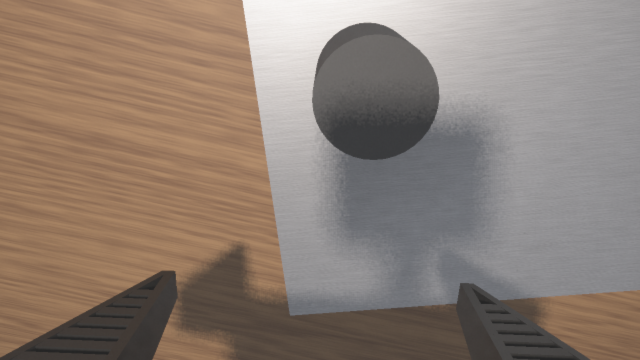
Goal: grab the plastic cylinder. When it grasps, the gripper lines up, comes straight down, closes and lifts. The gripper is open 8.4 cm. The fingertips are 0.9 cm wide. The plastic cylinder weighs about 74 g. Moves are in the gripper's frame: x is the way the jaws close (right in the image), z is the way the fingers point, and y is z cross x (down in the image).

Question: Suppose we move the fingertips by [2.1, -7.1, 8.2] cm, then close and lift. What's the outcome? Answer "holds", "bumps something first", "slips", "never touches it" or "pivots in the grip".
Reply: slips
